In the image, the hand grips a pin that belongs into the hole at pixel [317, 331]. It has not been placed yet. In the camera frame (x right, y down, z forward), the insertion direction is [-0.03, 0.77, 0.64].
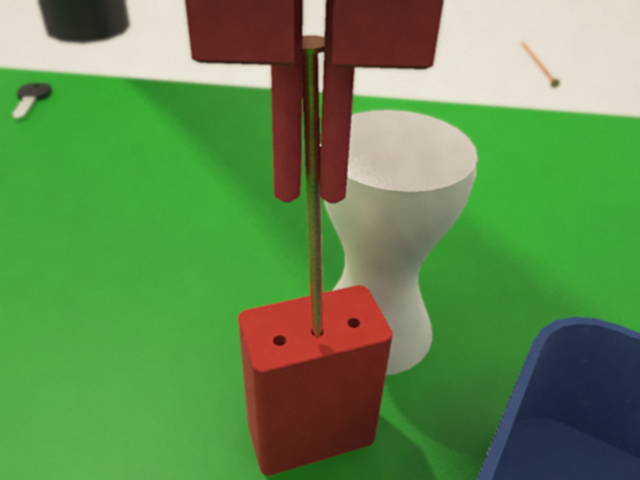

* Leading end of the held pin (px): (317, 338)
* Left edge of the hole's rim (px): (310, 331)
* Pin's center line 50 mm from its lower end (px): (312, 166)
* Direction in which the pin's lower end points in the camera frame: [0.01, 0.78, 0.62]
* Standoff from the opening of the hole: 1.6 mm
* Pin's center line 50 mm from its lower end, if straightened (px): (324, 169)
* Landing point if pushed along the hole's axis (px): (317, 342)

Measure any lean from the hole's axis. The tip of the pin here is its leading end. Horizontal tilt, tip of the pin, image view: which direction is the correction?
Left

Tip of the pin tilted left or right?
Right

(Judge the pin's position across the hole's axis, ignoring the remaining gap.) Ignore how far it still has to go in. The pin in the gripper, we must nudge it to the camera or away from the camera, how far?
Away from the camera, 3.7 mm.

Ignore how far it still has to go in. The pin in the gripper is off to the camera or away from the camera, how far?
To the camera, 3.7 mm.

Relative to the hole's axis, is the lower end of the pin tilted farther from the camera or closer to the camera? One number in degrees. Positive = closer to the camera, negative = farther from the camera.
1
